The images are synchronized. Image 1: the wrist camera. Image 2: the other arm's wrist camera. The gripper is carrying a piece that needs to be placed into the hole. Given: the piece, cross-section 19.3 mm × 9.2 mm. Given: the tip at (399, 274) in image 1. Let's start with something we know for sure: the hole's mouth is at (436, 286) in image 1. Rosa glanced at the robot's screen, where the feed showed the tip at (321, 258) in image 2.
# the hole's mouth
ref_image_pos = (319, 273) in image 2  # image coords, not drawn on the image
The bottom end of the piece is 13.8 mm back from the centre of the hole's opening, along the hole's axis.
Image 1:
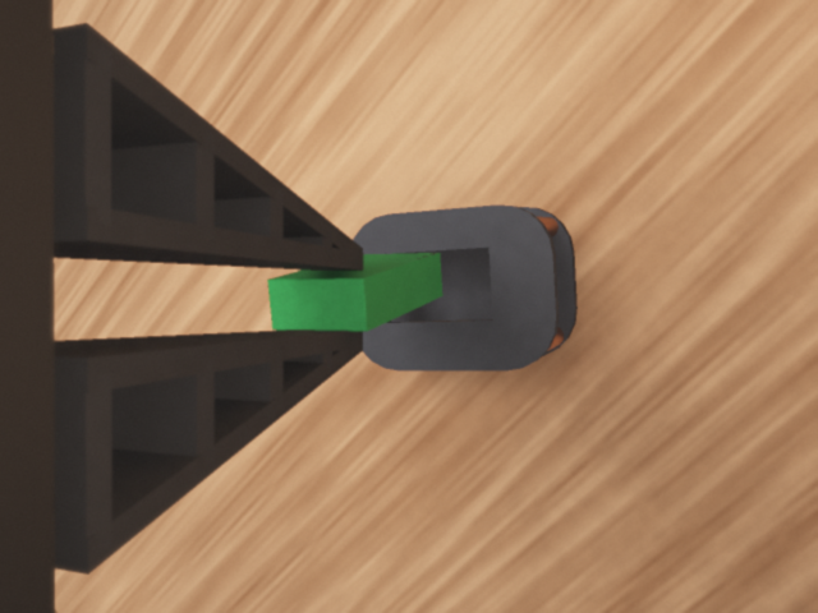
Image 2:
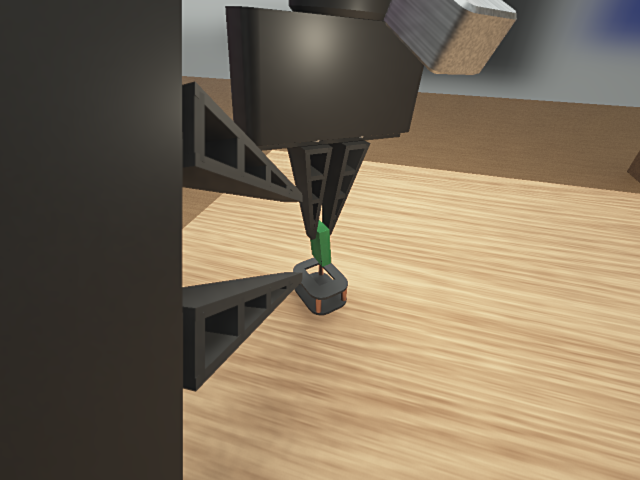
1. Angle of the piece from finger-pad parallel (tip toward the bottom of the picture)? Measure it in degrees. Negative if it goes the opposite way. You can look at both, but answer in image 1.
-10
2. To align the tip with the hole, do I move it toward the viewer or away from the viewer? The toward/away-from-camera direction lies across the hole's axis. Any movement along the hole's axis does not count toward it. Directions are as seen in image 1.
Toward
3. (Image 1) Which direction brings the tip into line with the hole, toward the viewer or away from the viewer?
Toward
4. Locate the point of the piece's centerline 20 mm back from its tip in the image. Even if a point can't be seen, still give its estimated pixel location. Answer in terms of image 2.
(319, 241)
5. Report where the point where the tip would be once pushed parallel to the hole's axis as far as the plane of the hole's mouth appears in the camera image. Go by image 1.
(424, 271)
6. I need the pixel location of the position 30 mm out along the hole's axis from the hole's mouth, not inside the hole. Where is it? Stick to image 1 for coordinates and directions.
(379, 296)
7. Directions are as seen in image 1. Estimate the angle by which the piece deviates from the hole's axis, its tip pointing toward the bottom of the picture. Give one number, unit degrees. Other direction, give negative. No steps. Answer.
-5
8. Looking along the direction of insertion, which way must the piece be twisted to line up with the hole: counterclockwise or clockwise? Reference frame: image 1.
counterclockwise
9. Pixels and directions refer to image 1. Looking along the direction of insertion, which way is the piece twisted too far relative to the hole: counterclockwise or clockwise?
clockwise
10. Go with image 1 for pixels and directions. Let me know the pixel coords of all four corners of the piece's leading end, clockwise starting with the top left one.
(358, 254), (440, 252), (442, 295), (361, 295)
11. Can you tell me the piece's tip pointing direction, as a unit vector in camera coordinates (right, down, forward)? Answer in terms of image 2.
[0.07, 0.77, 0.63]
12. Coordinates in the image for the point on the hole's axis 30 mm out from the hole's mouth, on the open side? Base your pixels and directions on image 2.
(319, 247)
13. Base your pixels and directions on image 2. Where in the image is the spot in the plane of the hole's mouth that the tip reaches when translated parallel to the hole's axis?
(321, 270)
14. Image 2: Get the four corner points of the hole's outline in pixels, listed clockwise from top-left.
(304, 268), (319, 262), (335, 279), (319, 286)
